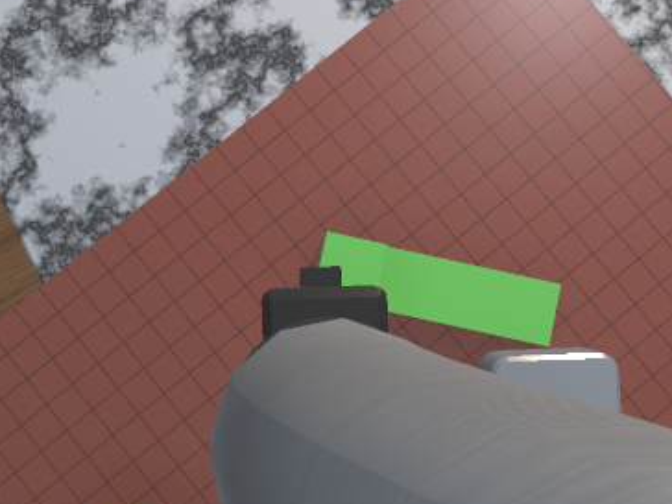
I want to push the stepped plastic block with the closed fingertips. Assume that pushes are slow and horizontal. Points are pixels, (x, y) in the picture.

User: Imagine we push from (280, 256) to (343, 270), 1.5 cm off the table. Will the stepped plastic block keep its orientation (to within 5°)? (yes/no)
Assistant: yes
